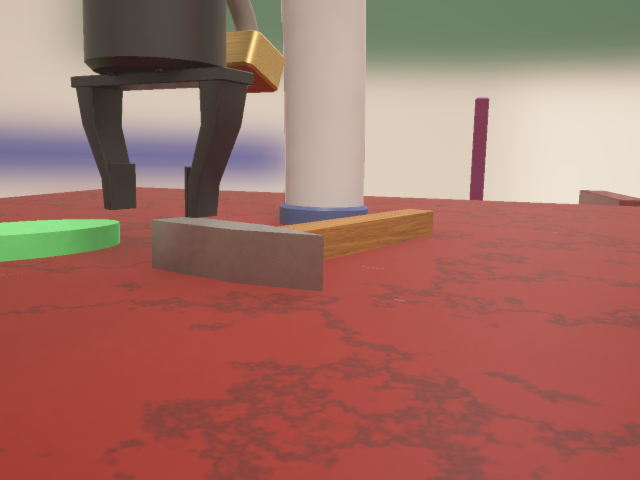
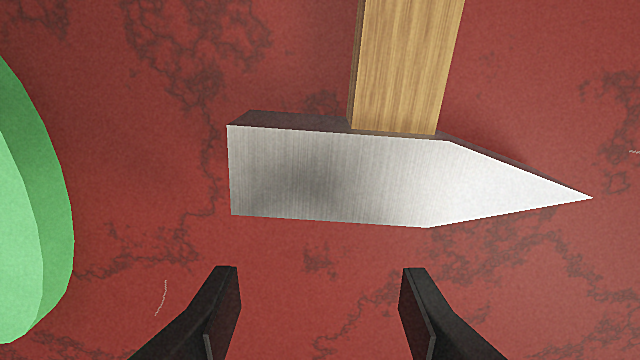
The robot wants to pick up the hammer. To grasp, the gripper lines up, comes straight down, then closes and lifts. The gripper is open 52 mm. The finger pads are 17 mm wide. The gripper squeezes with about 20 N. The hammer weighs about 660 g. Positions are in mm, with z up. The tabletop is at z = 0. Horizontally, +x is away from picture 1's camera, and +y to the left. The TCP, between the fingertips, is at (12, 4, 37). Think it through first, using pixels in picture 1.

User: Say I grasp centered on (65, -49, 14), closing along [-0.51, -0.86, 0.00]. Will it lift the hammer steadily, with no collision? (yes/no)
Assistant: Open fingertips: (233, 239) and (301, 247)
Their height above the table: 14 mm
Way in: clear.
The fingers overlap it by 8 mm from their tips.
Width at the pads: 25 mm
Once gripped, the pads press on it head-on.
Weight: about 660 g
Center of mass: (245, 247), 23 mm horizontally from the middle of where it's gripped
The pads can hold that.
Answer: yes
